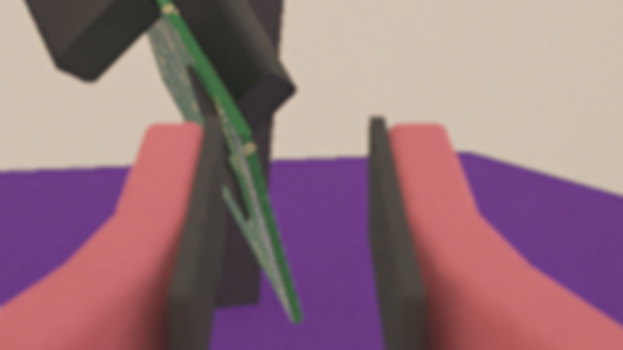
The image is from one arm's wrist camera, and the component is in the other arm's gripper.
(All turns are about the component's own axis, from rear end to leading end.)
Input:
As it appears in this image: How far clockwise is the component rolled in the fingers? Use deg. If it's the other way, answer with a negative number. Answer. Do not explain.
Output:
+32

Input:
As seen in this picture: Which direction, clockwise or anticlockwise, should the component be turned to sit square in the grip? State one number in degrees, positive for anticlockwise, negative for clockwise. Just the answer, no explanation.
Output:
+32

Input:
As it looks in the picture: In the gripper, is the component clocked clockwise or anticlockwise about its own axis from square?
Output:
Clockwise
